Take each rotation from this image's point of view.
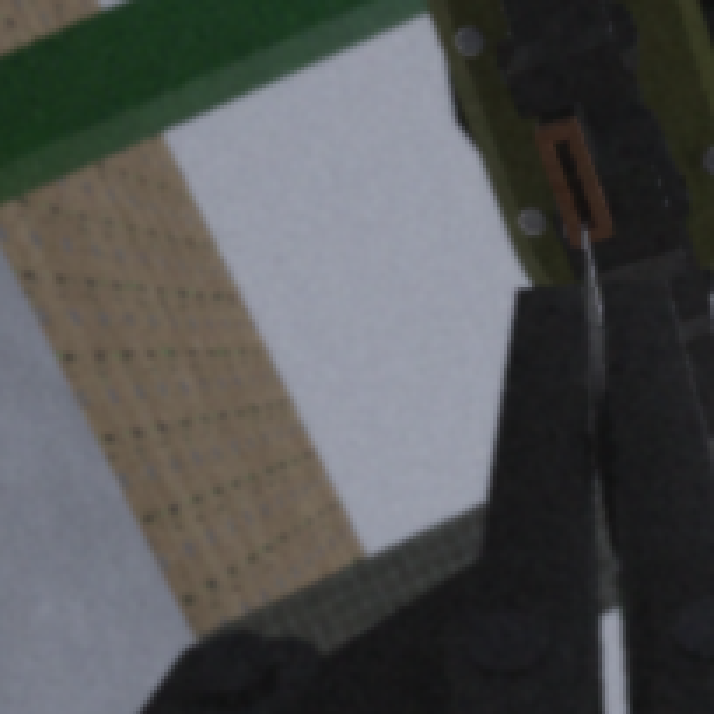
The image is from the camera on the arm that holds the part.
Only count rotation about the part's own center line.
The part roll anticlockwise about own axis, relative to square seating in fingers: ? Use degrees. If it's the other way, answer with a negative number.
7
